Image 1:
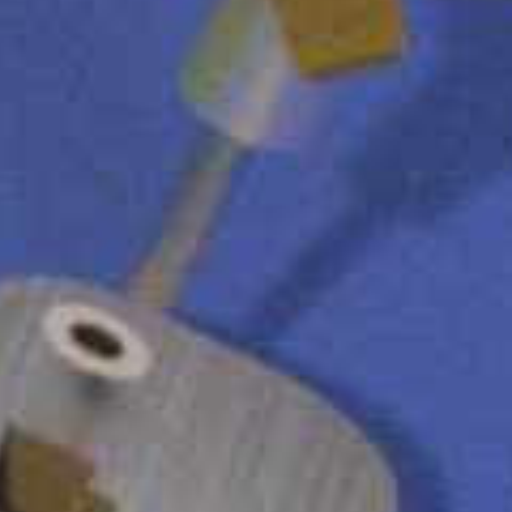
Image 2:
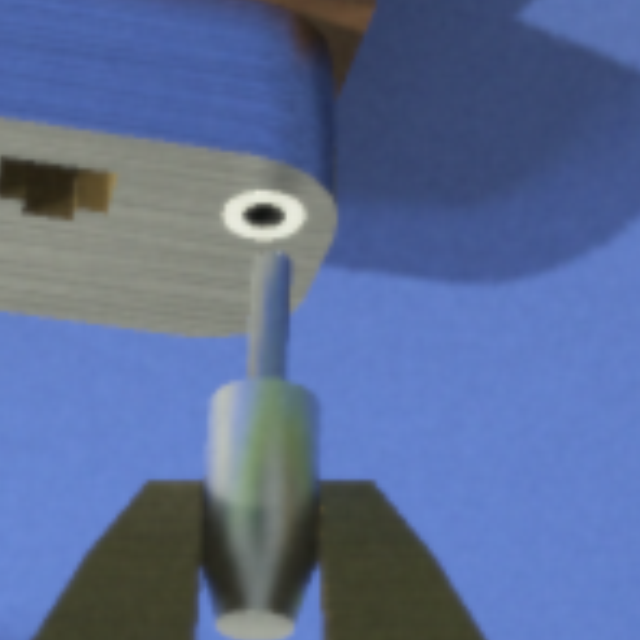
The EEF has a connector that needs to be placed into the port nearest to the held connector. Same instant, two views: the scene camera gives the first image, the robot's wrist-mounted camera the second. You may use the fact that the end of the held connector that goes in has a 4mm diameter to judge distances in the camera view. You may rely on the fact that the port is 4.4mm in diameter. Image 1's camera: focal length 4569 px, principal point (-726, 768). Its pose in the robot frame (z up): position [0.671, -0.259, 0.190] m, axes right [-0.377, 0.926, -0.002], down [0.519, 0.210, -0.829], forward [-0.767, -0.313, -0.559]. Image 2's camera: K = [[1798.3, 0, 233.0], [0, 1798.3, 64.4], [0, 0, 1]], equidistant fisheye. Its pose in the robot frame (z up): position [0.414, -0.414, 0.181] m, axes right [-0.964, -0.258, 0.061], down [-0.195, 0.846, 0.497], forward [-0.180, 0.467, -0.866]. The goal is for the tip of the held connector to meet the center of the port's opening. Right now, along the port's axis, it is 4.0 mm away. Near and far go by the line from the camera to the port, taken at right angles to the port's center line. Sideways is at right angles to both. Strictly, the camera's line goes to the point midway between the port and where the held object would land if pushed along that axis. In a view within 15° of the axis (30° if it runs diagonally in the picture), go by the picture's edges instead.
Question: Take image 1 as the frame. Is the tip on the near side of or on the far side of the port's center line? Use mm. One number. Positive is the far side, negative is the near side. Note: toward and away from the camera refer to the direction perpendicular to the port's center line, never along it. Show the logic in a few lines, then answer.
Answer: Image 1: tip at (143, 300), port at (96, 341)
Image 2: tip at (272, 257), port at (264, 215)
Let g be the gap along the axis, d the offset away from image 1's camera, and s the offset to the right in image 1
s ≈ 1.5 mm
In image 1 it looks 4.2 mm out along the axis: 0.87 g + 0.49 d = 4.2
In image 2 it looks 0.9 mm across the axis (right is positive): 0.96 d - 0.28 s = 0.9
Solving: g = 4.1 mm, d = 1.4 mm
=> 1.4

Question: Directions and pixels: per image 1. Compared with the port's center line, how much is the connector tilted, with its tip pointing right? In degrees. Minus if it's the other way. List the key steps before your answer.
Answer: Tip at (143, 300)
20 mm back along its center line: (262, 81)
If it were straight, that would be at (266, 77)
The difference has a component of 2.1 px left
At about 14.36 px/mm, that's 2.1 / 14.36 = 0.1 mm
Its back end leans asin(0.1 / 20) = 0° that way
=> 0

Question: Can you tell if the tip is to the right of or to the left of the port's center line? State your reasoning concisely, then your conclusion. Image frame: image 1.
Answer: Tip at (143, 300), port at (96, 341)
Gap along the axis ≈ 4.0 mm
Pushed straight in, it lands at (119, 343)
Its miss has a component of 20.9 px right
Scale that way ≈ 13.72 px/mm
Offset = 20.9 / 13.72 = 1.5 mm
=> Right

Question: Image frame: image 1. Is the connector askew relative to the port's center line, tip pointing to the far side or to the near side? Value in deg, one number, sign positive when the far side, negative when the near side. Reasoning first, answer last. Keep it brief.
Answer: Tip at (143, 300)
20 mm back along its center line: (262, 81)
If it were straight, that would be at (266, 77)
The difference has a component of 5.1 px to the near side
At about 6.26 px/mm, that's 5.1 / 6.26 = 0.8 mm
Its back end leans asin(0.8 / 20) = 2° that way, so its tip points to the far side
=> 2
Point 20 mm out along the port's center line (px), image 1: (217, 121)
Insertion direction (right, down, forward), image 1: [-0.31, 0.72, 0.62]
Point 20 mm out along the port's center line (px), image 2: (263, 381)
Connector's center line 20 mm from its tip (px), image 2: (264, 425)
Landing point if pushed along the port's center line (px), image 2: (272, 225)

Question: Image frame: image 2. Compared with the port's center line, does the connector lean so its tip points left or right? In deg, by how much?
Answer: 2 degrees right
